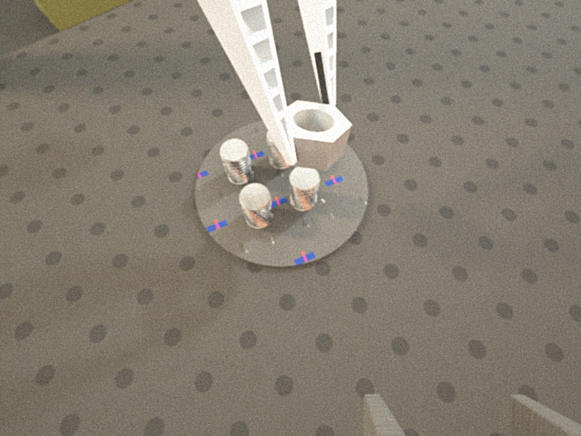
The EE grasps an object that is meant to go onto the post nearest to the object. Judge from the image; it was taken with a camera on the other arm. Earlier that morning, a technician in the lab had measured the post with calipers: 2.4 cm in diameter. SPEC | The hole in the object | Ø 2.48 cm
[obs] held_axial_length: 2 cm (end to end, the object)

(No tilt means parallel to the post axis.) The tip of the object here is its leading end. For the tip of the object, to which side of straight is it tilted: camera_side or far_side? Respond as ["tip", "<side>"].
["tip", "camera_side"]

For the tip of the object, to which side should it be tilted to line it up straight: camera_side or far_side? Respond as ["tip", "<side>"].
["tip", "far_side"]

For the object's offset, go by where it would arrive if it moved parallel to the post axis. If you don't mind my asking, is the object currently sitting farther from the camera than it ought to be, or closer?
closer

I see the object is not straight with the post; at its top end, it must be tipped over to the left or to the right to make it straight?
It must be tipped to the left.

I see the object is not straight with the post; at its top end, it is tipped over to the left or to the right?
It is tipped to the right.
